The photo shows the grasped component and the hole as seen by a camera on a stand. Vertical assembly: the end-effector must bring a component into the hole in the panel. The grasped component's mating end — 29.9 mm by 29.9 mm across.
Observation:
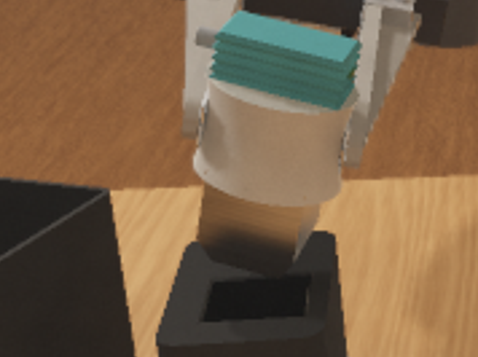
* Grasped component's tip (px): (254, 254)
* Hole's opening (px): (256, 296)
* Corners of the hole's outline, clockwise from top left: (213, 279), (309, 273), (303, 314), (201, 321)
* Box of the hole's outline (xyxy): [201, 273, 309, 321]
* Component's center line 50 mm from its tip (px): (278, 104)
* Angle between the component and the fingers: 90 deg
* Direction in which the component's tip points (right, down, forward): [-0.17, 0.86, 0.48]
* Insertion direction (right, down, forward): [0.09, 0.91, 0.41]
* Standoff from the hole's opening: 1.03 cm
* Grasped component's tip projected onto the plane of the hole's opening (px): (258, 285)
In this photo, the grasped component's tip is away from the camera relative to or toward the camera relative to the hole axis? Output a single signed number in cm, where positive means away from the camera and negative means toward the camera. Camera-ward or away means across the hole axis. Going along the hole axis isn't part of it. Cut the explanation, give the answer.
0.82
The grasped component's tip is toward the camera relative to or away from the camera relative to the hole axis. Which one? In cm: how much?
Away, 0.82 cm
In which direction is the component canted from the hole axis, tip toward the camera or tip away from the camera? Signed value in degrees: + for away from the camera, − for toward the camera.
7
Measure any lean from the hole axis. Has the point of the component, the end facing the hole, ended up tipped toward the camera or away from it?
Away from it
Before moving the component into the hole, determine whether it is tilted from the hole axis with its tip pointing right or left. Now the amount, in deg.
Left, 14 deg
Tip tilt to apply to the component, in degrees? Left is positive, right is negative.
-14°
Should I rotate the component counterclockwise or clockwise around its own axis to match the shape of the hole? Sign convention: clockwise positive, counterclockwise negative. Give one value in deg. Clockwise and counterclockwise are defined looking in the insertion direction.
-11
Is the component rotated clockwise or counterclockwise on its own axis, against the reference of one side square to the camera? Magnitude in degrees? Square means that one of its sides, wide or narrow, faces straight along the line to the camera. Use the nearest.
Clockwise, 12 deg
